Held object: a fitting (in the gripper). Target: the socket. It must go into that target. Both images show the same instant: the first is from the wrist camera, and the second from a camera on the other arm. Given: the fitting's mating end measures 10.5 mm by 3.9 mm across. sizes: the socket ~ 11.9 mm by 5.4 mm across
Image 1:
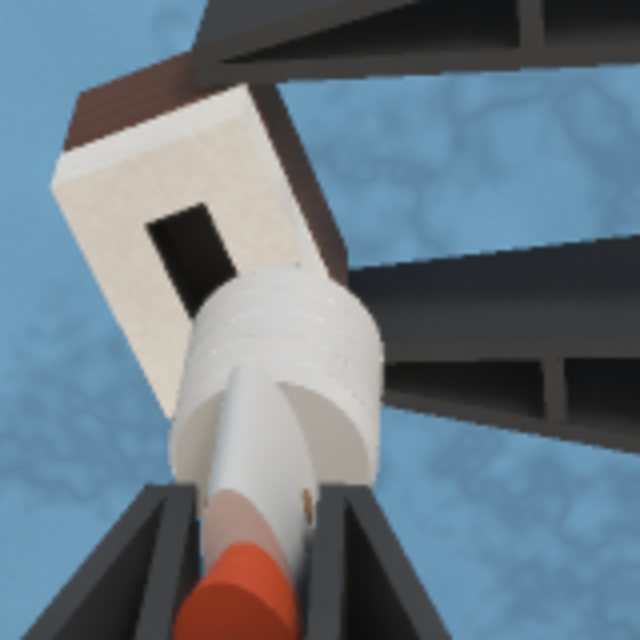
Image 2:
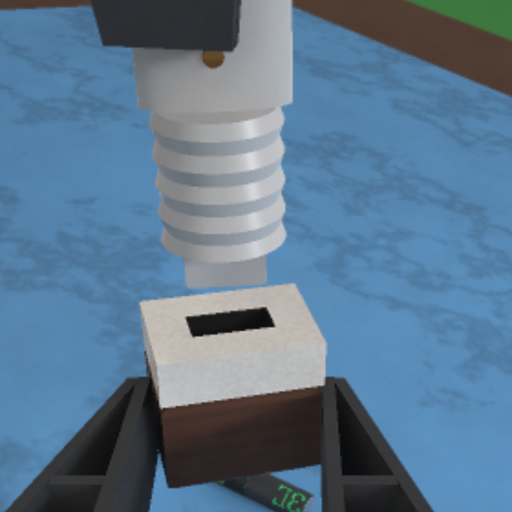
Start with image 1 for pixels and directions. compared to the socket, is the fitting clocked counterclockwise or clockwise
clockwise
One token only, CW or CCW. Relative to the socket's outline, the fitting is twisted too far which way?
CW
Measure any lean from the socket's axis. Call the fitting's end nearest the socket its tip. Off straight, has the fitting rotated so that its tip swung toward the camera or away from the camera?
Toward the camera
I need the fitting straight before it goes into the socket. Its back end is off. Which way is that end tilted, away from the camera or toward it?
Away from the camera.
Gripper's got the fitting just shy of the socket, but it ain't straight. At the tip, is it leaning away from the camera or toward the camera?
Toward
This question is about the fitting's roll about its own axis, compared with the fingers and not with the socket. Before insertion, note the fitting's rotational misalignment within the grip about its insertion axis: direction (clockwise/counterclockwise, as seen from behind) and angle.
Counterclockwise, 11°
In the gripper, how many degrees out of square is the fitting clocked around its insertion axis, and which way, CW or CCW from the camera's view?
11° CCW
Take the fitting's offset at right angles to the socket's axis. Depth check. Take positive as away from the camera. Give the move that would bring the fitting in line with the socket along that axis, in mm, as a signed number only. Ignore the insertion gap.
+2.0
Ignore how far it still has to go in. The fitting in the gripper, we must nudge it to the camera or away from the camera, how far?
Away from the camera, 2.0 mm.
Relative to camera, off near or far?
Near
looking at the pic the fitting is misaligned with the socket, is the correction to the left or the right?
to the left
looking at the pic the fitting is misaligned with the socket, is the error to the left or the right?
to the right
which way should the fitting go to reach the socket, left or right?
left
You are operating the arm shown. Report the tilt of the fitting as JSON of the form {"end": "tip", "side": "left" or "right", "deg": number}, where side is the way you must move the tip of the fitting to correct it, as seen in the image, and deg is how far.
{"end": "tip", "side": "left", "deg": 2}
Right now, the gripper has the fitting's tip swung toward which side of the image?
Right
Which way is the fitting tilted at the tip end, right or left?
Right
